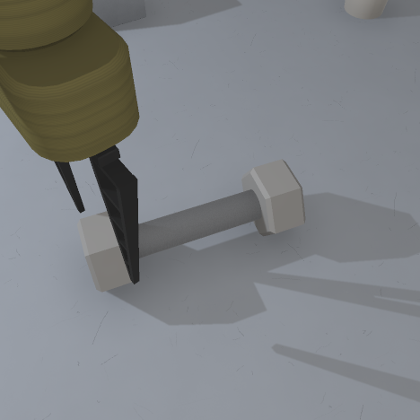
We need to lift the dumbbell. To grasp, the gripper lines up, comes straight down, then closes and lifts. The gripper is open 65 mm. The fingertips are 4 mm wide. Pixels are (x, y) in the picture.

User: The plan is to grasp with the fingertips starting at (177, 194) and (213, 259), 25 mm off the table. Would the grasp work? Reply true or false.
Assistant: true
